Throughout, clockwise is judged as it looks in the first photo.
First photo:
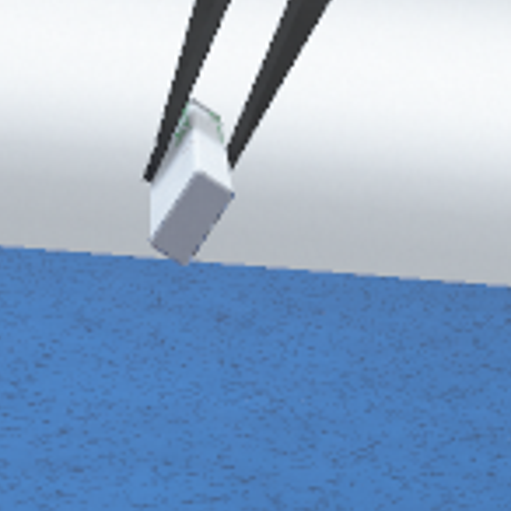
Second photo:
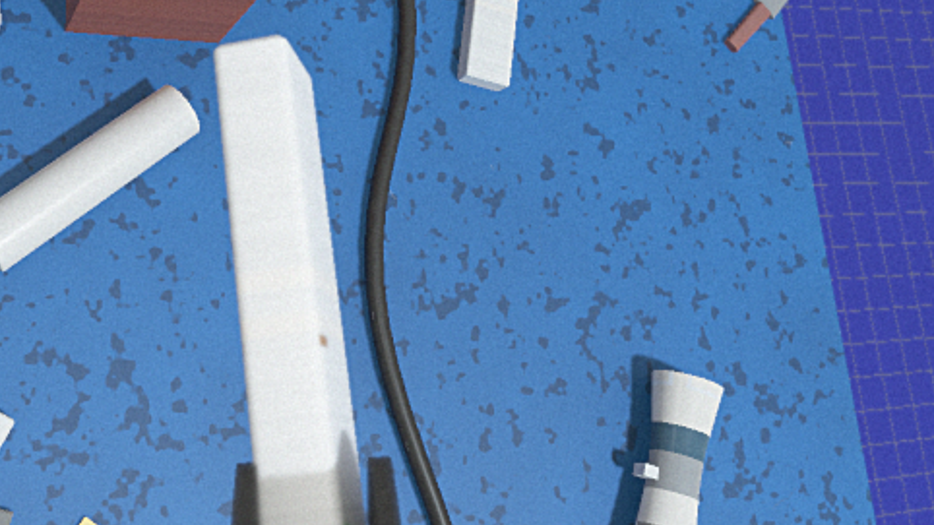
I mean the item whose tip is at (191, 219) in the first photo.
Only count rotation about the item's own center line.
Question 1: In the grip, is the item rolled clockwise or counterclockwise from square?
clockwise
